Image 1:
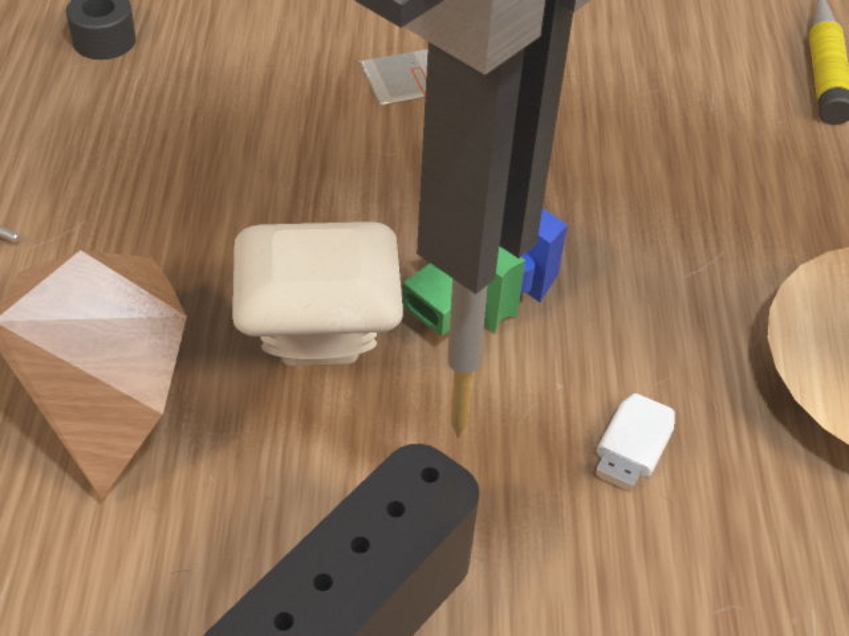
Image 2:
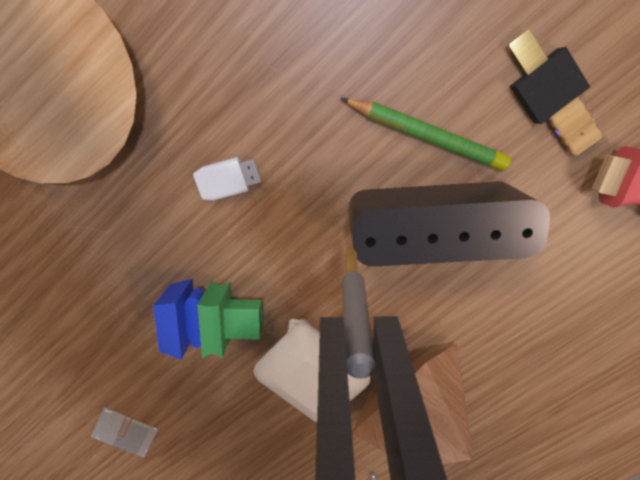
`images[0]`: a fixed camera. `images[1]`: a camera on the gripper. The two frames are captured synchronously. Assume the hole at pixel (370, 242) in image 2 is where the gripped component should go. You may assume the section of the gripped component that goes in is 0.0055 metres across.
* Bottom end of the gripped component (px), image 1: (458, 436)
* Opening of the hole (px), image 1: (429, 475)
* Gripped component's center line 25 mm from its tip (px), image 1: (462, 385)
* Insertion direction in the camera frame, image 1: [-0.04, 0.65, 0.76]
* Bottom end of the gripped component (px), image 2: (350, 247)
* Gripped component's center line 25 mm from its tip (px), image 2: (352, 269)
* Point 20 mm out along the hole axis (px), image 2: (374, 256)
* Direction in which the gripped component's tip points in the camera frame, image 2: [0.03, -0.38, 0.93]
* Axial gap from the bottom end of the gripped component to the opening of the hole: 10.1 mm
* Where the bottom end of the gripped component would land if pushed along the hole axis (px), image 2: (349, 240)
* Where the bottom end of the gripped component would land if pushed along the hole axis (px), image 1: (456, 455)
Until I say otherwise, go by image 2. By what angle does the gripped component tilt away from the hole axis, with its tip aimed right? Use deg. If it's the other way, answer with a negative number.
1
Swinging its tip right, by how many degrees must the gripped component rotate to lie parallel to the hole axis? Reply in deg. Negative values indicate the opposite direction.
-1
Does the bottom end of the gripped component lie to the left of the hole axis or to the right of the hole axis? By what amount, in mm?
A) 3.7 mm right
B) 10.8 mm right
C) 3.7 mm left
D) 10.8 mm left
D
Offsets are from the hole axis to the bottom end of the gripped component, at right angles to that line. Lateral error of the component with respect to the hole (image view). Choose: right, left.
Left
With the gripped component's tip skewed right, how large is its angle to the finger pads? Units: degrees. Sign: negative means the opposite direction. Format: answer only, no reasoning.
1
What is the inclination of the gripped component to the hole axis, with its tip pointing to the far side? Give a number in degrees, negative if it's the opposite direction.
-2
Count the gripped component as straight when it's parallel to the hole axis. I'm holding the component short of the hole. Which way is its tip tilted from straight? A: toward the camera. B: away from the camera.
A
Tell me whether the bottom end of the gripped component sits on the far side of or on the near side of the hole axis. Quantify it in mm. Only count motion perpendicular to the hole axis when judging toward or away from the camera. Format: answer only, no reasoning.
3.3 mm to the near side
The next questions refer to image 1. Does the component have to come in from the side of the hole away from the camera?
Yes
